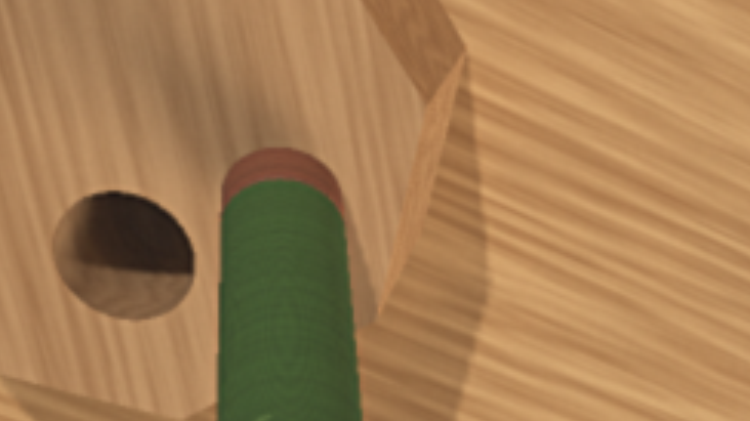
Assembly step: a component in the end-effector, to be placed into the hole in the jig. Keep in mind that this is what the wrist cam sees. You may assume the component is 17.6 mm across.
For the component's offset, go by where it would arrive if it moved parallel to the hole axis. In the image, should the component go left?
Yes
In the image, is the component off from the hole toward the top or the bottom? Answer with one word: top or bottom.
top
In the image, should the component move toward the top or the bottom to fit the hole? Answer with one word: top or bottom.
bottom
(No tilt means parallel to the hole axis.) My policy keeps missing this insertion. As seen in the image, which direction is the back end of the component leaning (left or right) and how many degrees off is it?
Right, 10 degrees
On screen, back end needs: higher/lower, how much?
Higher, 14°
